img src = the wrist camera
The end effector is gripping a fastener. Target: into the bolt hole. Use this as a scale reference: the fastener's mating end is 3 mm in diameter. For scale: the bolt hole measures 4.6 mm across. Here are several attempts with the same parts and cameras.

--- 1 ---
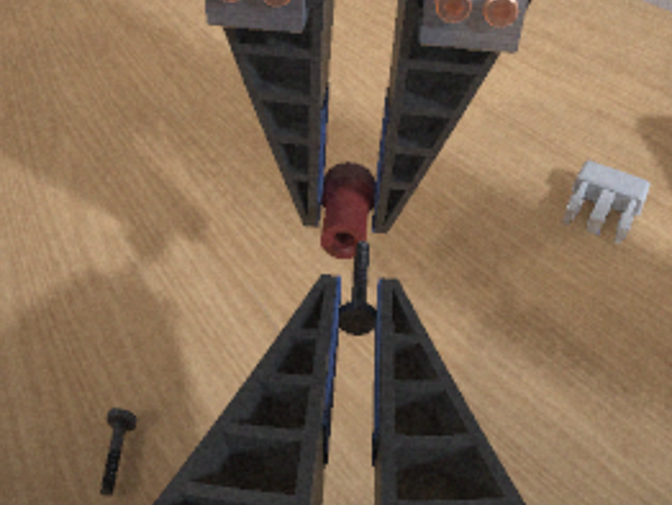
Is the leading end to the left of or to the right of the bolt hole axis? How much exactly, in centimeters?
0.4 cm right
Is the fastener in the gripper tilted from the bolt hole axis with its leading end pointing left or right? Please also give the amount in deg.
0°
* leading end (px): (362, 245)
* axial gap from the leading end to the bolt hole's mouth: 0.3 cm

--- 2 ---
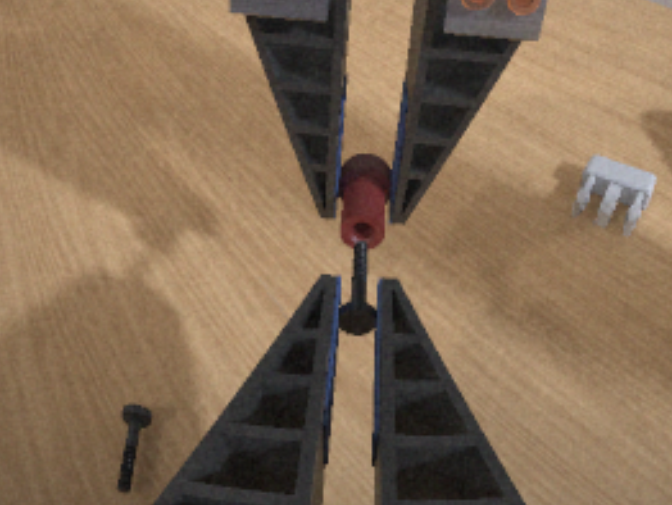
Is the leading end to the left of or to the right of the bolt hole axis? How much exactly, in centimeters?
0.0 cm
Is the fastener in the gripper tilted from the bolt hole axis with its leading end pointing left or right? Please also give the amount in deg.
0°
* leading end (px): (361, 245)
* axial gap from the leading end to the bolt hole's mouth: 0.4 cm

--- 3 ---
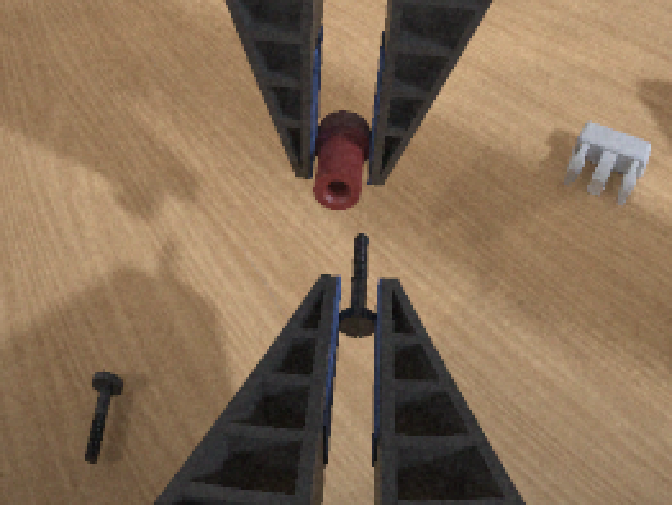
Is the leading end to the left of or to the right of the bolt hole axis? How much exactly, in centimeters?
0.6 cm right
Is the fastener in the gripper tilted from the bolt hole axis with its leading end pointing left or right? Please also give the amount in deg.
0°
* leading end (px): (361, 238)
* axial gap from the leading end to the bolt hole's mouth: 0.4 cm

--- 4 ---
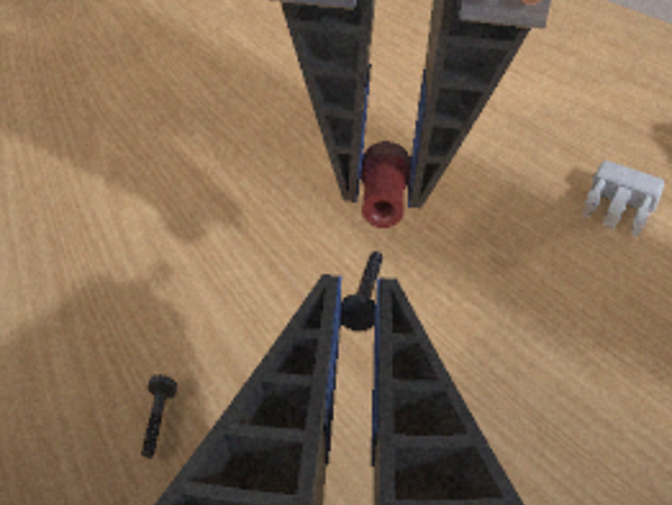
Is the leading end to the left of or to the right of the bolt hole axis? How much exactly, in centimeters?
0.1 cm left
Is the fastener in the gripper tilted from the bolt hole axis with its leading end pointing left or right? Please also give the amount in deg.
7° right
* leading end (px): (376, 257)
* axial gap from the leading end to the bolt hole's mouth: 1.5 cm

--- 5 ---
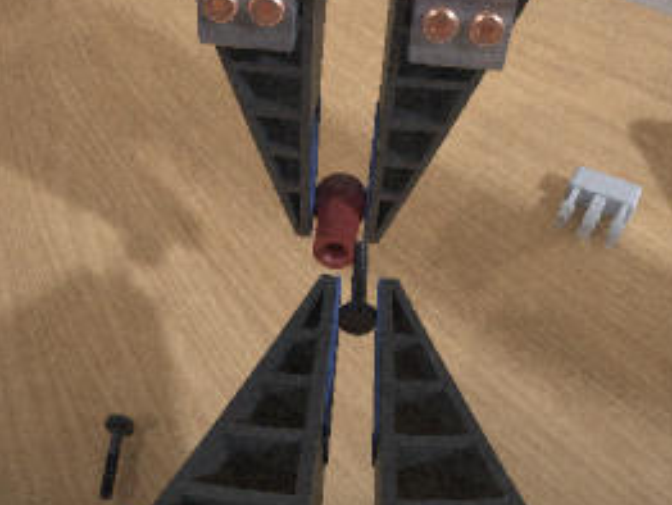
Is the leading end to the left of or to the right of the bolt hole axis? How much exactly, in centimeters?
0.6 cm right
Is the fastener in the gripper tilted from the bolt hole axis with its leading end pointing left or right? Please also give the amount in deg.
0°
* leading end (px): (361, 245)
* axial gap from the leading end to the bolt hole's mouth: 0.4 cm

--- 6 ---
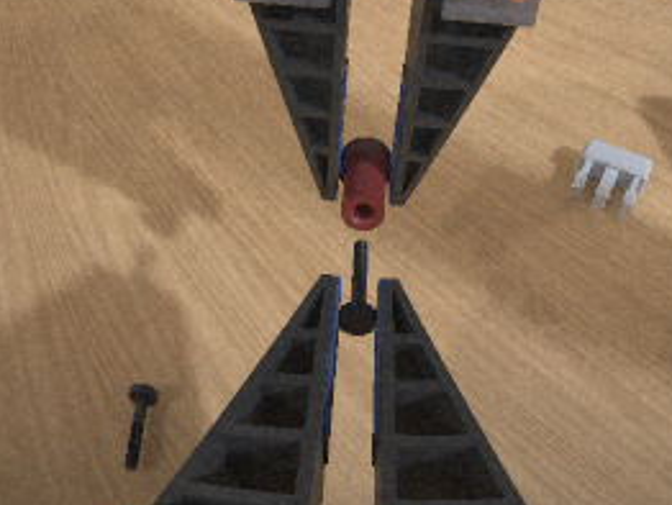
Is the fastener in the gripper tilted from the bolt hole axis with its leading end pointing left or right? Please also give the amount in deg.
0°
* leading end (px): (361, 244)
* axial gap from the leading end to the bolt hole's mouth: 0.9 cm

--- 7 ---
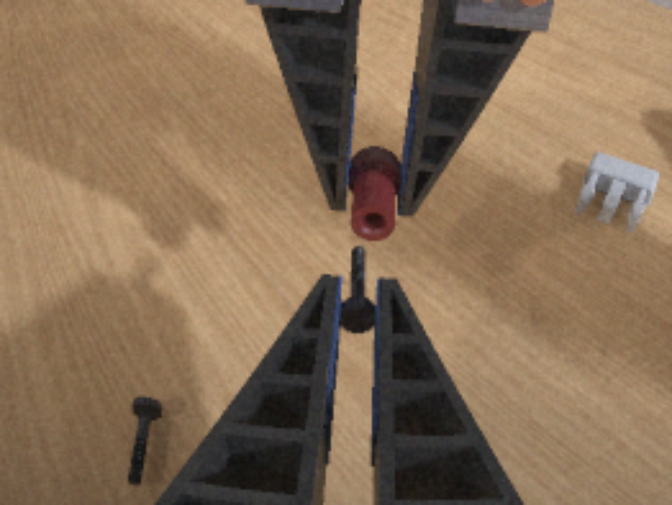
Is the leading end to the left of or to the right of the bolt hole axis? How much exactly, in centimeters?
0.3 cm left
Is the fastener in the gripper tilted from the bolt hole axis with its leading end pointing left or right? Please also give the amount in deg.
2° left
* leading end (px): (358, 251)
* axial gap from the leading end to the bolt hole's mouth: 0.7 cm

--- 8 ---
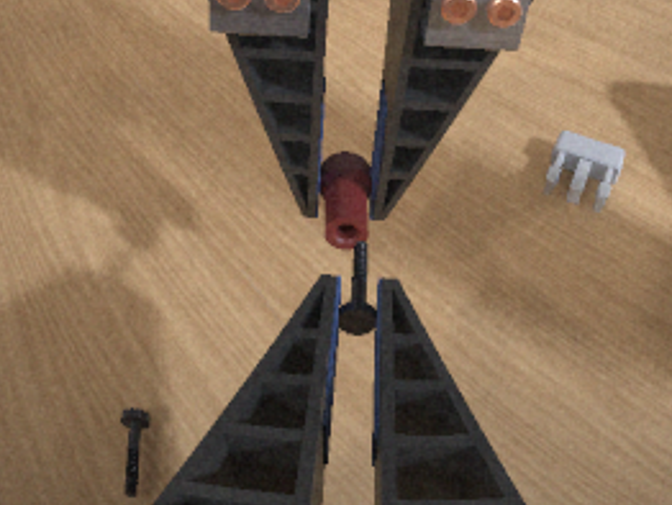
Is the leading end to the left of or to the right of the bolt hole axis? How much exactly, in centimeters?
0.3 cm right
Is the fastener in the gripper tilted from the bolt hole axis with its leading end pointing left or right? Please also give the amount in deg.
4° right
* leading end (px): (361, 245)
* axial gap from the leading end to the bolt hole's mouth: 0.7 cm
